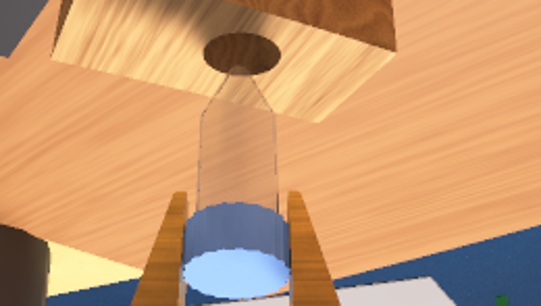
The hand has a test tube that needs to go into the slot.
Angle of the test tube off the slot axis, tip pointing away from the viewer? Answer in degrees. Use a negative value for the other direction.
10

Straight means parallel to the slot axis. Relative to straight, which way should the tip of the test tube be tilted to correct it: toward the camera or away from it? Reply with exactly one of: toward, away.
toward

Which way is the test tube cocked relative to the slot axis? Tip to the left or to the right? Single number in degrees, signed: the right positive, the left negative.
-1

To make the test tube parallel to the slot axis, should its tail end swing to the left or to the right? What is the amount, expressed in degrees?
Left, 1°

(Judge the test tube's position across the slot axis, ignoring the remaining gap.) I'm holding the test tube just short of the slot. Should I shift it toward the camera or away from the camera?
I should shift it toward the camera.

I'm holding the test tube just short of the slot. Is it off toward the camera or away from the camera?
It's off away from the camera.
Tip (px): (239, 71)
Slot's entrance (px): (241, 55)
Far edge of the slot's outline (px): (241, 76)
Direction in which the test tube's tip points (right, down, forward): [0.00, -0.84, 0.54]
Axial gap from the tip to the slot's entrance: 3.3 mm
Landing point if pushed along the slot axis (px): (239, 58)
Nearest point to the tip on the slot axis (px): (241, 68)
